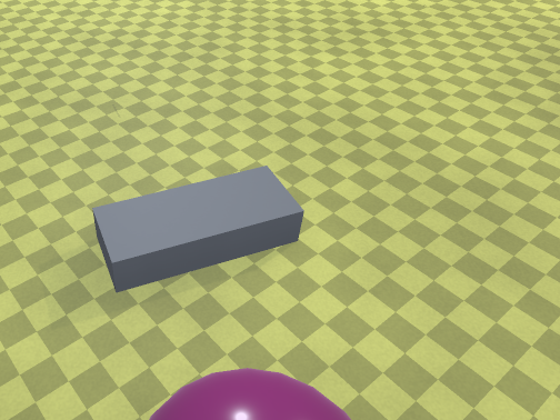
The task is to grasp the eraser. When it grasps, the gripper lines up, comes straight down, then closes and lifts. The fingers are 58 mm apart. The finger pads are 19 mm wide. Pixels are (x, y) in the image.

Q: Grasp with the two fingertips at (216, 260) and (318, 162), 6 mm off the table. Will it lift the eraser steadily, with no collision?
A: No.
